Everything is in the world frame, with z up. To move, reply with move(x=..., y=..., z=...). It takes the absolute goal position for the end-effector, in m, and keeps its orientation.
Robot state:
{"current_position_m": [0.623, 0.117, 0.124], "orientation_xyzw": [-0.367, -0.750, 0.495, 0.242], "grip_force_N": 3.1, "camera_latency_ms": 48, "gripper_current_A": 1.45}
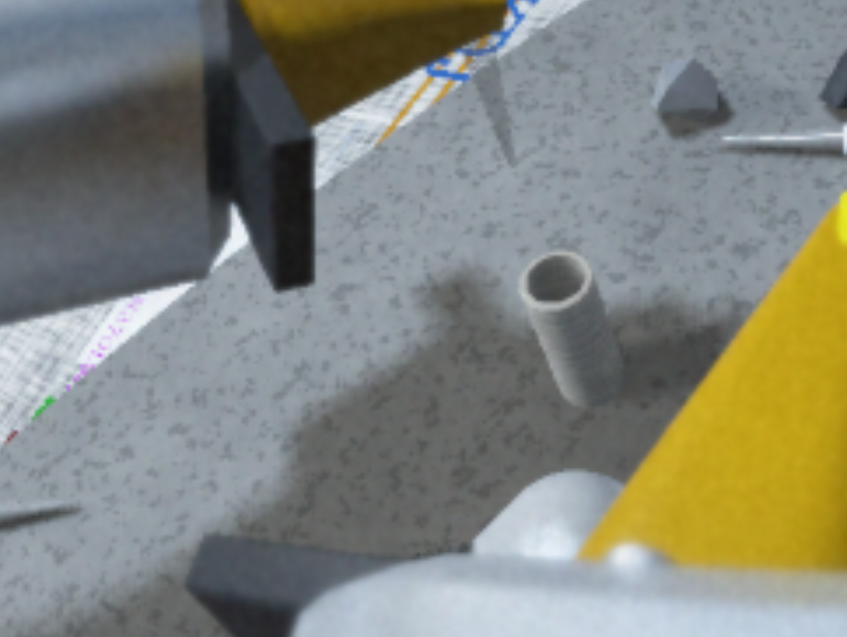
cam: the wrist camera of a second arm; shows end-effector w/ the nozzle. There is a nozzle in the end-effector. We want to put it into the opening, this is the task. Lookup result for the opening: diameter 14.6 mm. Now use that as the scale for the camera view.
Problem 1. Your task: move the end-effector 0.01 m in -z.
move(x=0.623, y=0.117, z=0.114)
